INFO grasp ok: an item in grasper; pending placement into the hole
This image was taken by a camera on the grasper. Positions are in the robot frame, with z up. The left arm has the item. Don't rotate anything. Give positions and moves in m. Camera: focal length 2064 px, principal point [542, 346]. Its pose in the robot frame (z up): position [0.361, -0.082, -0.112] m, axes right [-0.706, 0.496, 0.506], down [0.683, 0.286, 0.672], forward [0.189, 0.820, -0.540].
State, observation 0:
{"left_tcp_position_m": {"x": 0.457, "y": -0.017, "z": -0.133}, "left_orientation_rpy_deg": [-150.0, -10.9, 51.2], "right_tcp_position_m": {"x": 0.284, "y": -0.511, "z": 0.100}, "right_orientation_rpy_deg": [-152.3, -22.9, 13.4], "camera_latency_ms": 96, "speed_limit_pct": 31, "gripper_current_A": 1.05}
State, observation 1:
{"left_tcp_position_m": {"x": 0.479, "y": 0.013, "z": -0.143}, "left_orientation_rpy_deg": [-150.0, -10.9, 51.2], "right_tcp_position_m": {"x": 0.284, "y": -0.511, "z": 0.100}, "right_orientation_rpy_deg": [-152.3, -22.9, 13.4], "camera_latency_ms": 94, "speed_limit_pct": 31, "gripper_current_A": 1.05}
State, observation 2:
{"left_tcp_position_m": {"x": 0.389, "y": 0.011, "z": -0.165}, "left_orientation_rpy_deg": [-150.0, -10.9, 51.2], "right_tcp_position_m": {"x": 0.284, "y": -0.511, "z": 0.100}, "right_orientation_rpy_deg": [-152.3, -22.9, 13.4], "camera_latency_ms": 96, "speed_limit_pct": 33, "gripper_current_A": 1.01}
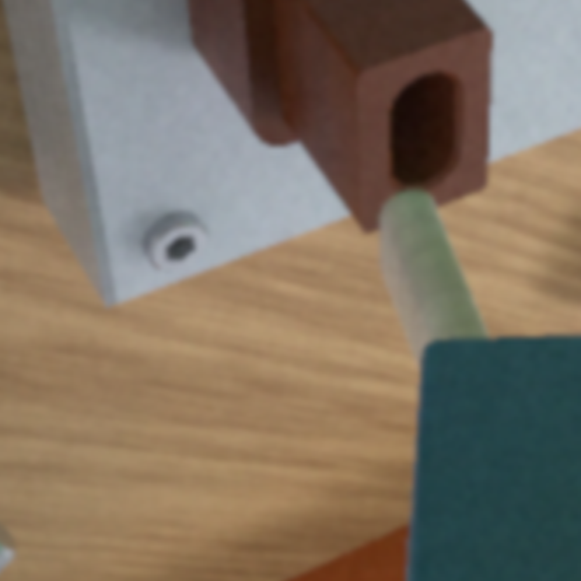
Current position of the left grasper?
{"x": 0.389, "y": 0.011, "z": -0.165}
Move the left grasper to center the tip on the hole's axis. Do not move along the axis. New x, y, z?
{"x": 0.385, "y": 0.011, "z": -0.165}
